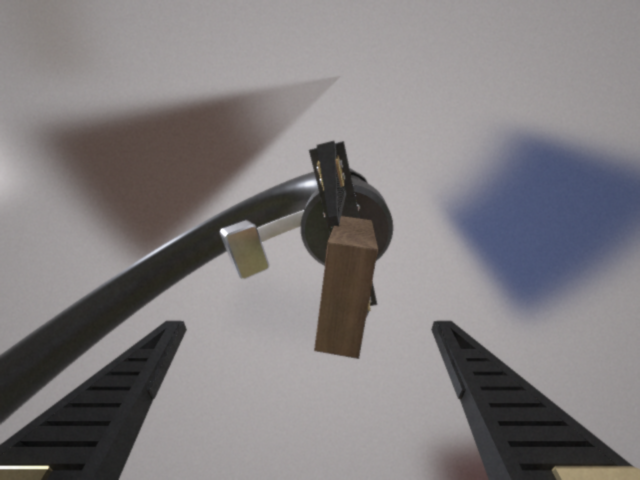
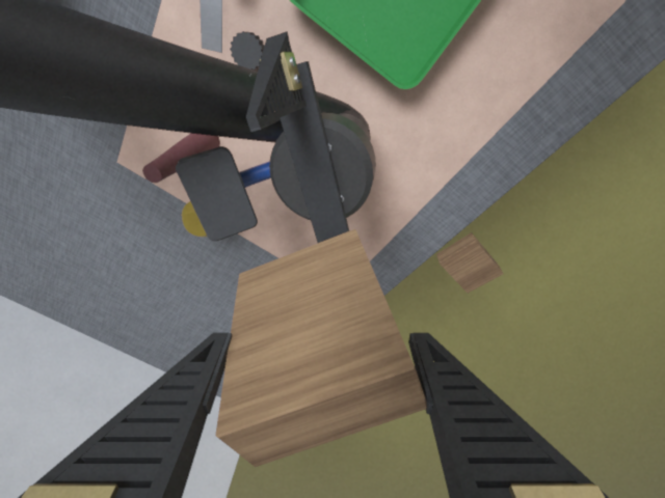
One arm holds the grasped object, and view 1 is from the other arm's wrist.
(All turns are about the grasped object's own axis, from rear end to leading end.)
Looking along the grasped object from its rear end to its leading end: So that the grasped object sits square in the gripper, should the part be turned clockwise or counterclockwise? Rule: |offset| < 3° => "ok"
Clockwise
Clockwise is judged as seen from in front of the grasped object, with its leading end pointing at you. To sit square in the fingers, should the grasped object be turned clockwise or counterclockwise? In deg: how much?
20° counterclockwise
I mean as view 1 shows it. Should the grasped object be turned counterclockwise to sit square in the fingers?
Yes
